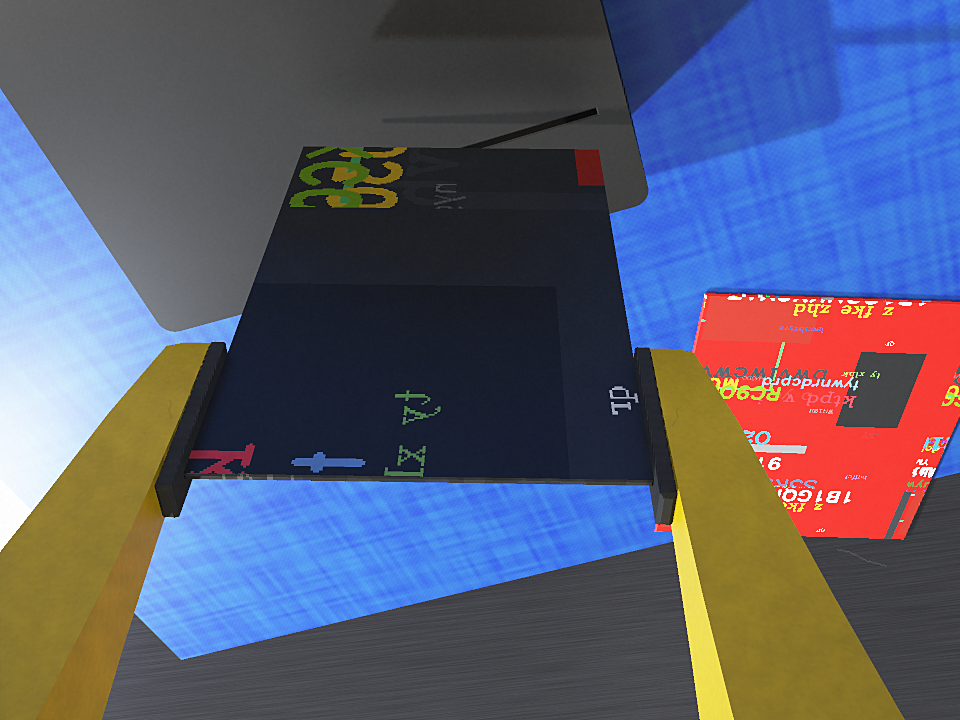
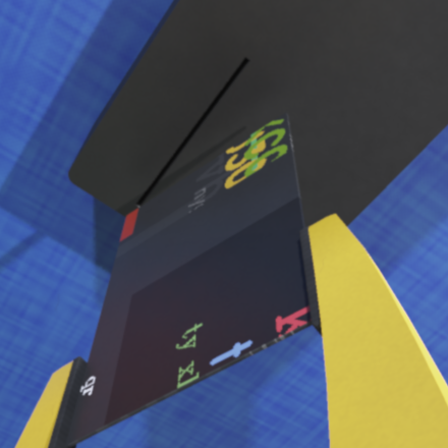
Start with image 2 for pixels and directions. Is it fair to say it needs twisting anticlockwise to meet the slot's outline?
Yes

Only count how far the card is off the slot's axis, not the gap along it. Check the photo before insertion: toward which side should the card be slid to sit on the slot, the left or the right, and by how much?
The left, 5 mm

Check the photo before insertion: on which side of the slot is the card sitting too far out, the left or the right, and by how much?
The right, 5 mm

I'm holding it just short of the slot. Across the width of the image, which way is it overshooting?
To the right.

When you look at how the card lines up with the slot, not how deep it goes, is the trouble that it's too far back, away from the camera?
Yes

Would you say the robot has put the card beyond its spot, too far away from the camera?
Yes
